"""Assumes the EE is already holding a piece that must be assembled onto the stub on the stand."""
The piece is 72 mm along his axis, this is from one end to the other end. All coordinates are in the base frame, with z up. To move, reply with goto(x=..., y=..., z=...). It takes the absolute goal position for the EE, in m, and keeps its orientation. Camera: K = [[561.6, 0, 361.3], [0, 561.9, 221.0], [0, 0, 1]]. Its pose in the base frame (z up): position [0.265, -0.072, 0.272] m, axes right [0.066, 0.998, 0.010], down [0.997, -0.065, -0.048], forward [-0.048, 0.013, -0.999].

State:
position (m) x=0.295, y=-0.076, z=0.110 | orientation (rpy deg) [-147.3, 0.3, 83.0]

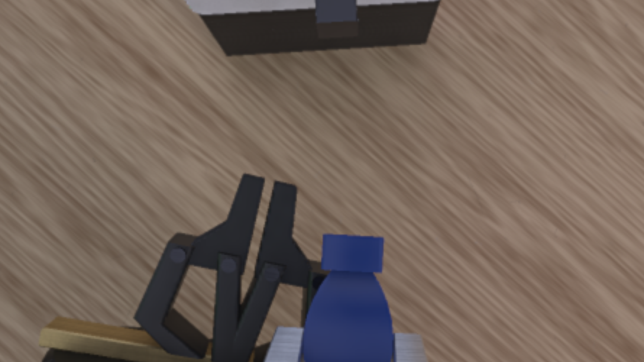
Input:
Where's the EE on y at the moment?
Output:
-0.076 m
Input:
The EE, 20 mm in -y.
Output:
goto(x=0.295, y=-0.096, z=0.110)
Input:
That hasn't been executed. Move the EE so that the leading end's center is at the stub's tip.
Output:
goto(x=0.240, y=-0.077, z=0.120)
